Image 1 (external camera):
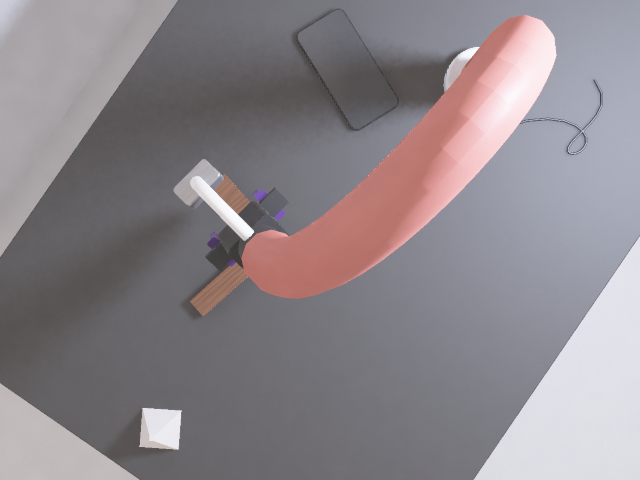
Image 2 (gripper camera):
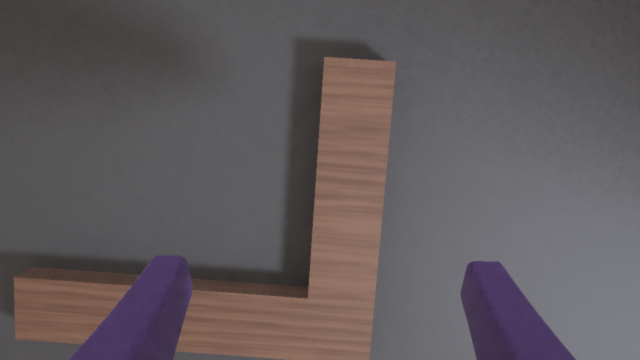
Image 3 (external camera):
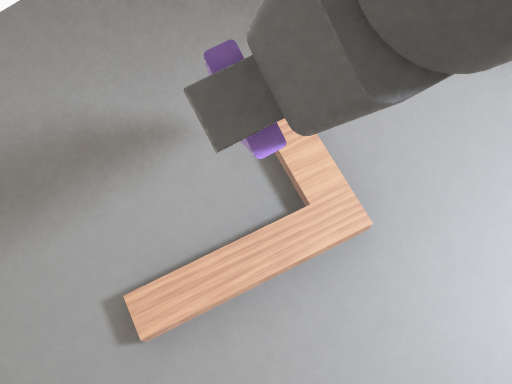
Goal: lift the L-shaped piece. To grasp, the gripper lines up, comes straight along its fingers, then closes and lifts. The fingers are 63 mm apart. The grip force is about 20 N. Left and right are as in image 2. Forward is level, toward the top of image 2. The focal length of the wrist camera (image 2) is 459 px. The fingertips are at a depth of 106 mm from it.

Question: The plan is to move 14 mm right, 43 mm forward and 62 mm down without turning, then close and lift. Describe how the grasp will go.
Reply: The fingers miss it, and close on air.
